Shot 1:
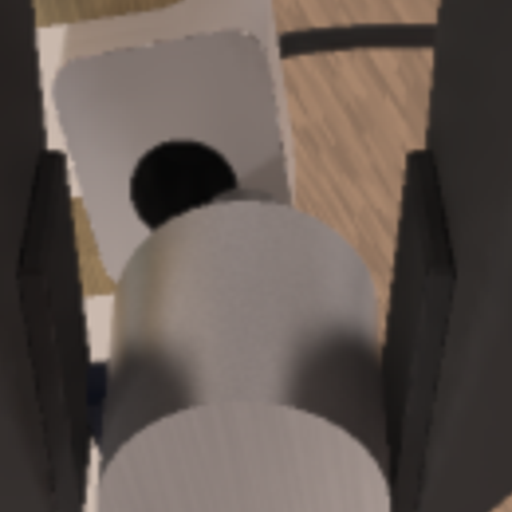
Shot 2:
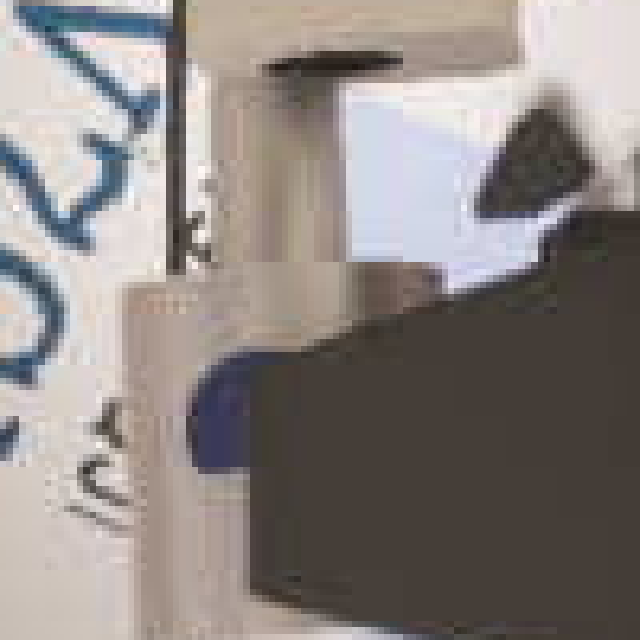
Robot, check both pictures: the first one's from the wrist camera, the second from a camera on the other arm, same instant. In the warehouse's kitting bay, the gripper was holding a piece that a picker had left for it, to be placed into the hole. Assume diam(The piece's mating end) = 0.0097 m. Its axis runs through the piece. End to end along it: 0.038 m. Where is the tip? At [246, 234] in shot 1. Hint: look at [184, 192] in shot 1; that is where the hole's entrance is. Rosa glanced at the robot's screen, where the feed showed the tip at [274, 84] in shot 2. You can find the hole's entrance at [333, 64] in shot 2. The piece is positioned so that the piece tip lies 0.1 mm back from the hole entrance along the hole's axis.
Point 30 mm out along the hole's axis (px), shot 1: [168, 403]
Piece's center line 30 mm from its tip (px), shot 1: [243, 446]
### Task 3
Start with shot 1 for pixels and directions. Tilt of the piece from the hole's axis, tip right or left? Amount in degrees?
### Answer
0.0 degrees
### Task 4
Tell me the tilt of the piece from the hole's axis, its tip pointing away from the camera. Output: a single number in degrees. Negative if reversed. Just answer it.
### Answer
-0.1
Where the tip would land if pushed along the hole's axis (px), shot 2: [274, 82]
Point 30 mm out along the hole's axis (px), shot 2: [354, 499]
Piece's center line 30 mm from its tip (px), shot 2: [291, 507]
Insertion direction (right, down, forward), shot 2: [-0.09, -0.96, 0.27]
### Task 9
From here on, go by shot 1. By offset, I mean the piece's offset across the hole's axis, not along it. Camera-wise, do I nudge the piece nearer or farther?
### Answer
nearer
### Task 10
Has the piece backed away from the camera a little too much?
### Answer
Yes
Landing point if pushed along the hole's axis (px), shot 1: [246, 233]
